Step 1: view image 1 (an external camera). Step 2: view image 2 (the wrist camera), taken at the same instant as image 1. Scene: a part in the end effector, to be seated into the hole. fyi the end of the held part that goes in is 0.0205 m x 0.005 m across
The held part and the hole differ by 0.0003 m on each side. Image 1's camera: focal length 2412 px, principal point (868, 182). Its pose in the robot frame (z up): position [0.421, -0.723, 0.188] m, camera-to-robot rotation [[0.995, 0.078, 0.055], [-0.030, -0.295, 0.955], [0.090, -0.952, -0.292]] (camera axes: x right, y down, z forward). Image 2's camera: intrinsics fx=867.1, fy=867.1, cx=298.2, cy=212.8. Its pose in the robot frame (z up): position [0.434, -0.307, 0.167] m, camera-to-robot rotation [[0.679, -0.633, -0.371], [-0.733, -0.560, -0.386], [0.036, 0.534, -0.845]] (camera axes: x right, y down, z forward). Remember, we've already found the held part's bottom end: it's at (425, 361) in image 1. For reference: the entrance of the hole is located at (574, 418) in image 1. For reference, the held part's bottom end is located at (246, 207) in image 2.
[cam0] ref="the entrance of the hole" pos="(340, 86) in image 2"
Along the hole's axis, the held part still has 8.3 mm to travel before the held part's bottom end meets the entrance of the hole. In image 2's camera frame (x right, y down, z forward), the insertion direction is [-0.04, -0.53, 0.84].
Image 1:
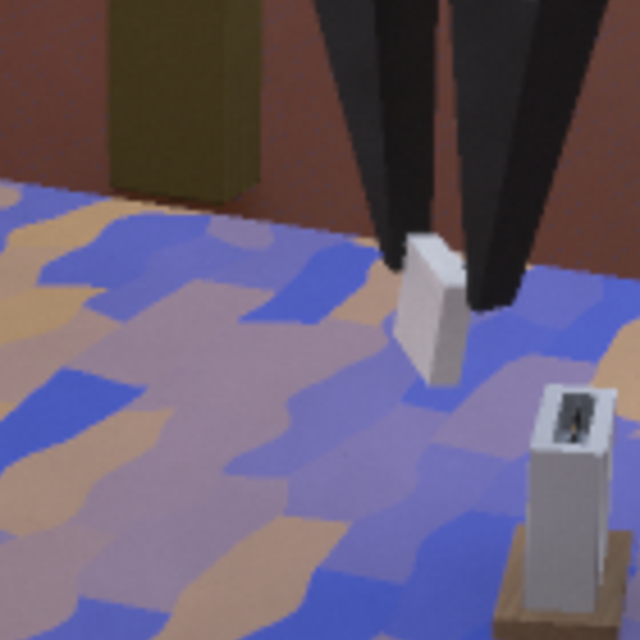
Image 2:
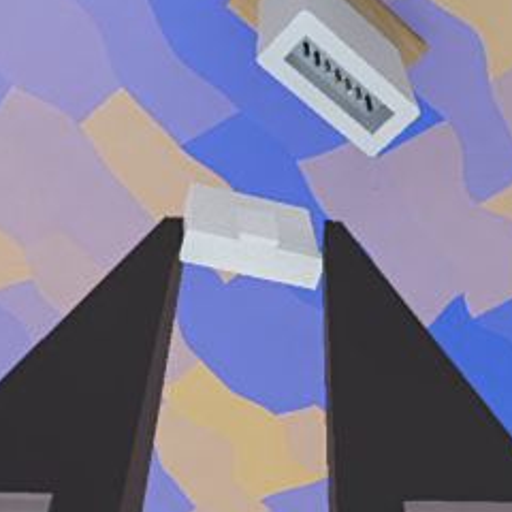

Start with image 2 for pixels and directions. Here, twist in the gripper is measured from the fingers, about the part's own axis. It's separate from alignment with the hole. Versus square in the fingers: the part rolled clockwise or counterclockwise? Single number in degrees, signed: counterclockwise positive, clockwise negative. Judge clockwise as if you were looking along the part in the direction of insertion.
-16.1

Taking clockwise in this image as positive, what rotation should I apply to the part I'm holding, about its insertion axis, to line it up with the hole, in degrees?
+24.7°

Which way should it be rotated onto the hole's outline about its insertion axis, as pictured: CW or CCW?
CW

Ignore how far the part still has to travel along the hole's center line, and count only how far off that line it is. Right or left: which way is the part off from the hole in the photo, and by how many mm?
Left, 17.2 mm

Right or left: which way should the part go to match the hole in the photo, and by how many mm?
Right, 17.2 mm

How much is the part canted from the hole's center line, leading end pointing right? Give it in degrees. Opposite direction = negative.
-4.6

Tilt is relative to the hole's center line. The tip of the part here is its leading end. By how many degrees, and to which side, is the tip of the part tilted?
4.6° to the left

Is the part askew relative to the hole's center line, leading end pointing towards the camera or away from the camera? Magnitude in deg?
4.6° away

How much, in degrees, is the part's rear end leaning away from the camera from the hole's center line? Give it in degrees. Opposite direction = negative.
-4.6

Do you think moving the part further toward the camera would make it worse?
No

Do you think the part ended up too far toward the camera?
No

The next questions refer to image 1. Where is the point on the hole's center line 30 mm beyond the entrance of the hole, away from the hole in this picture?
(585, 245)

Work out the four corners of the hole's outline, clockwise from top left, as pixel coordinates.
(563, 392), (597, 394), (586, 445), (551, 442)

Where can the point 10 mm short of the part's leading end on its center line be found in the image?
(434, 304)

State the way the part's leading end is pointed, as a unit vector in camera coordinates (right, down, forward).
[-0.20, 0.94, 0.28]

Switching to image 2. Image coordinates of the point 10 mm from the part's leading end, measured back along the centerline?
(249, 235)

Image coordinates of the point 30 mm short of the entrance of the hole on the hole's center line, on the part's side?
(356, 175)

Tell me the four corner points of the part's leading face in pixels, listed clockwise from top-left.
(191, 181), (307, 208), (298, 233), (184, 207)

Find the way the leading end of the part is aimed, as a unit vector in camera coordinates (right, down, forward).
[-0.11, -0.46, 0.88]

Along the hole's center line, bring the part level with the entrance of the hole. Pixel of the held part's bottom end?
(246, 183)

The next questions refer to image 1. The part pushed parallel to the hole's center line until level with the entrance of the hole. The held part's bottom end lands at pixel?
(423, 408)
